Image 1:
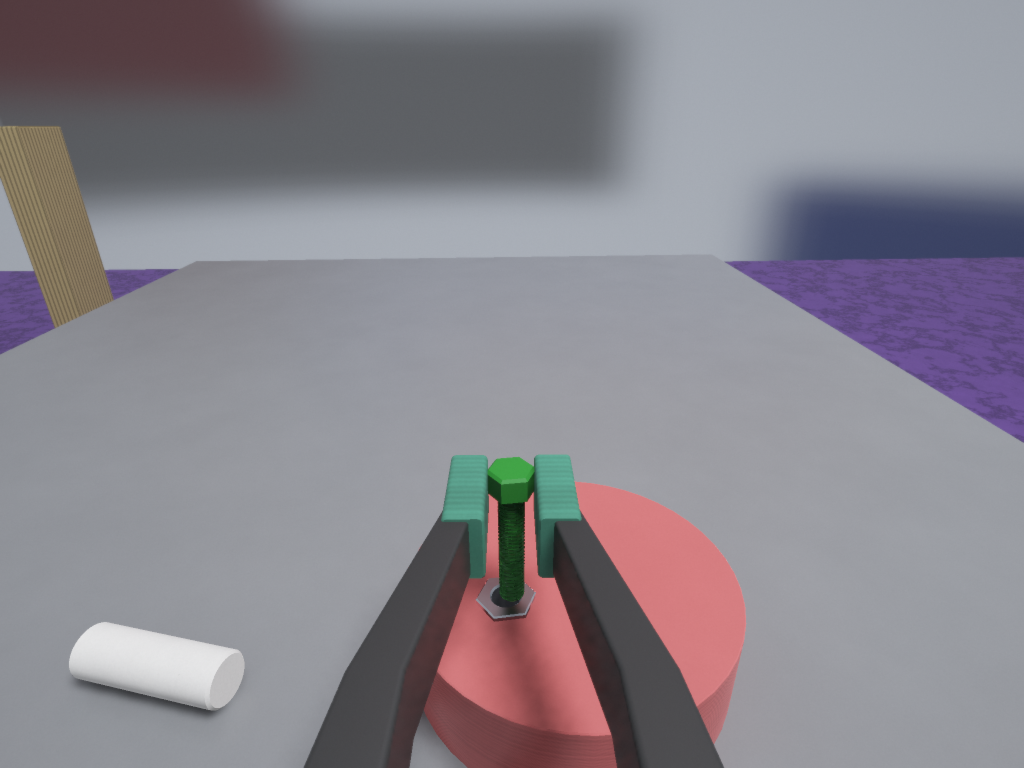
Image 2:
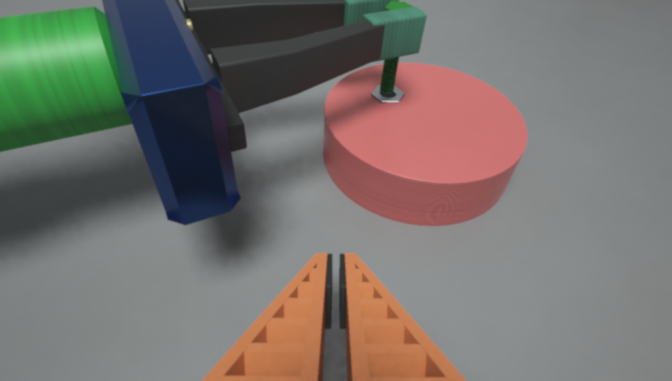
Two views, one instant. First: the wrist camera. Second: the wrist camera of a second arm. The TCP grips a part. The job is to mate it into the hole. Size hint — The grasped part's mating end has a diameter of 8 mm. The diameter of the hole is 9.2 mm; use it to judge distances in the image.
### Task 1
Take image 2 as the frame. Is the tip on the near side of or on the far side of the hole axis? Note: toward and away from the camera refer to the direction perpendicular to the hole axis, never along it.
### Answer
Near side
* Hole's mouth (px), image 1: [506, 595]
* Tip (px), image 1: [511, 592]
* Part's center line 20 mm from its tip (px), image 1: [511, 541]
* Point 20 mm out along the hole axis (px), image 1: [505, 545]
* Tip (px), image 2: [386, 89]
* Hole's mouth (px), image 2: [388, 92]
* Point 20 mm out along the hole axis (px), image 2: [393, 60]
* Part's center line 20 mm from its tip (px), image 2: [391, 56]
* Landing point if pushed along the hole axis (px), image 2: [385, 95]
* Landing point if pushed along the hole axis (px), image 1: [511, 601]
